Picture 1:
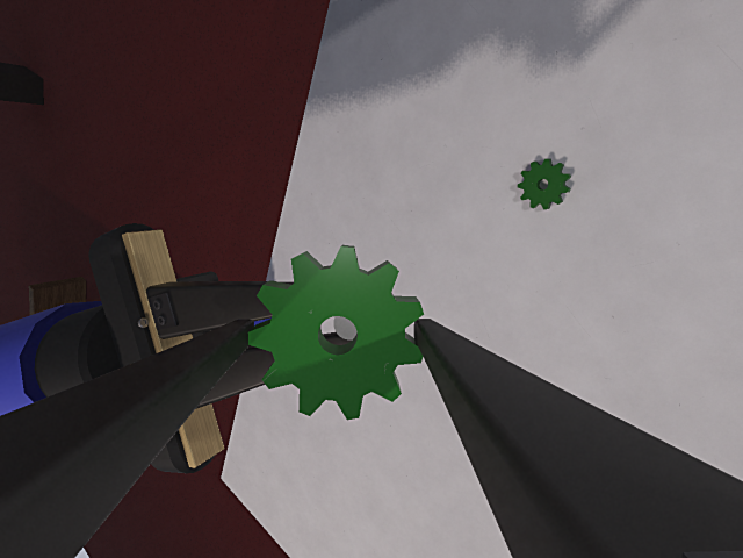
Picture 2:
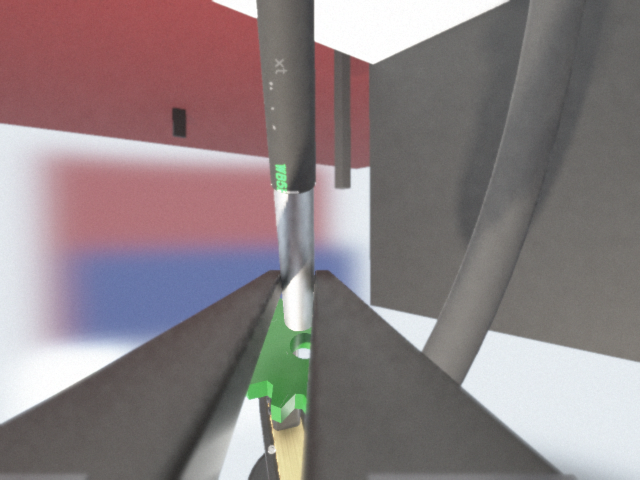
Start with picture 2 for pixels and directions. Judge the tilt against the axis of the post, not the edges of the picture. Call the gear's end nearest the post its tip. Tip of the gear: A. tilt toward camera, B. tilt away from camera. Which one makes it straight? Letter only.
B
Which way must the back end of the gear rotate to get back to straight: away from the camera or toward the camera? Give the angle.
Toward the camera, 4°
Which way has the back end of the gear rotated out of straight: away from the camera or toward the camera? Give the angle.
Away from the camera, 4°
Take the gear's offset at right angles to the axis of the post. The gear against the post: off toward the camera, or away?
toward the camera
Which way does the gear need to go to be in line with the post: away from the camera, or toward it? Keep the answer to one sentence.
It needs to go away from the camera.
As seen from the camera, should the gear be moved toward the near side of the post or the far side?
far
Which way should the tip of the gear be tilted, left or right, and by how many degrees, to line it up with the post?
Left, 4 degrees
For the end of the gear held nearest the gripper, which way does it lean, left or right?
left
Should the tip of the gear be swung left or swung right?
It should be swung left.
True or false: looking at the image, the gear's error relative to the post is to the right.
True
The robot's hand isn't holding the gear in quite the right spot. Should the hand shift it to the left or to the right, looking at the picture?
It should shift it to the left.
